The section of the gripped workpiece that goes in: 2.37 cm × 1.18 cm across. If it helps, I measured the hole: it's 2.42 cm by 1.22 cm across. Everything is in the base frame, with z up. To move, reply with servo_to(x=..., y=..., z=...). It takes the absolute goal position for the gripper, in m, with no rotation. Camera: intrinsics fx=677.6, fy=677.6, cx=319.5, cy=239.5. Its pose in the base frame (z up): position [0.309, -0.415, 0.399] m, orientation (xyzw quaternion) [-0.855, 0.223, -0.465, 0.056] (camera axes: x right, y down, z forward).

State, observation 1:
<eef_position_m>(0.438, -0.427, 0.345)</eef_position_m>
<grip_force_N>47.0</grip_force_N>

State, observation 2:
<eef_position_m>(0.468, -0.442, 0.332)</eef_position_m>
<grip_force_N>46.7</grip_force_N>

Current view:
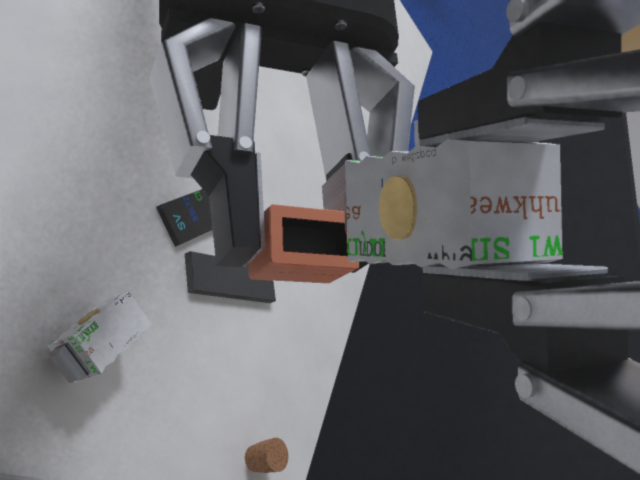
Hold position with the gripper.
servo_to(x=0.468, y=-0.442, z=0.332)
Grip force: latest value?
46.7 N
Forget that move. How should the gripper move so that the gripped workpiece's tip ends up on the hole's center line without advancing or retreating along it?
servo_to(x=0.463, y=-0.439, z=0.329)
